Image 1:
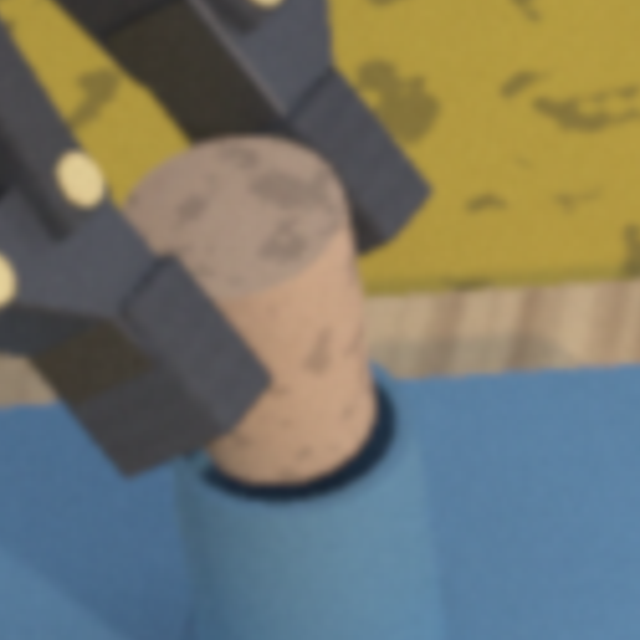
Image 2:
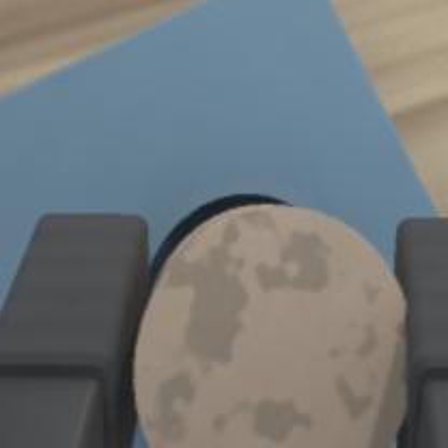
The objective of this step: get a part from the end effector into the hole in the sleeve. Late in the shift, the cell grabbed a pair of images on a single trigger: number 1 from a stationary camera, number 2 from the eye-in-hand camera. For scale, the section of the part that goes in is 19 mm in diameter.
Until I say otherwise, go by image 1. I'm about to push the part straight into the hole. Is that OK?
Not yet. Tilt the part's back end 4° to the right and 3° away from the viewer, pivoting on its leading end. Then push it straight in.
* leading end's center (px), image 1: (286, 418)
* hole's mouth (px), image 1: (288, 429)
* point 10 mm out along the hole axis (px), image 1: (275, 347)
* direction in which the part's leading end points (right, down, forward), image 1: [0.05, 0.61, 0.79]
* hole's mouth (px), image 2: (243, 301)
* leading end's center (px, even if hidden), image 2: (244, 302)
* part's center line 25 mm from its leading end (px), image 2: (277, 356)
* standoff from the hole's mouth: 1.4 mm
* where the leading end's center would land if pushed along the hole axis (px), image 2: (244, 301)
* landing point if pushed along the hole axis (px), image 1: (288, 429)

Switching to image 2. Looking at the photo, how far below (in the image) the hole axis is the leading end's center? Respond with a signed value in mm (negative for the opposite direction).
0.0
